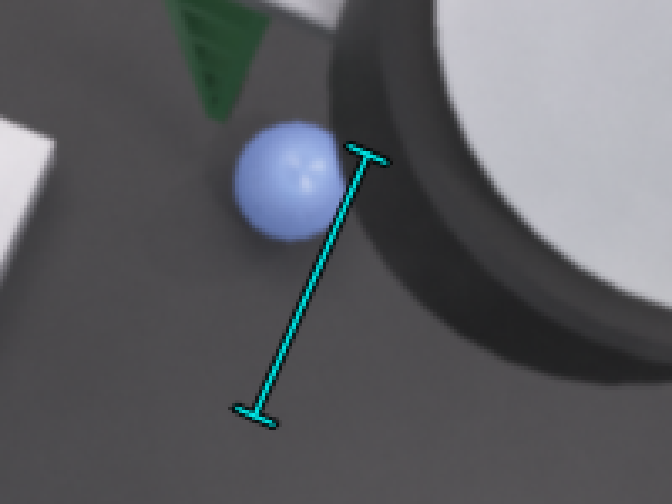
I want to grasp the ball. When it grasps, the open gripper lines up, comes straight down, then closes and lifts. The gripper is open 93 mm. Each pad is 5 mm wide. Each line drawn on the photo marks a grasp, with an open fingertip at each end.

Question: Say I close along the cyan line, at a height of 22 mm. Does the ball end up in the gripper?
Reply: No
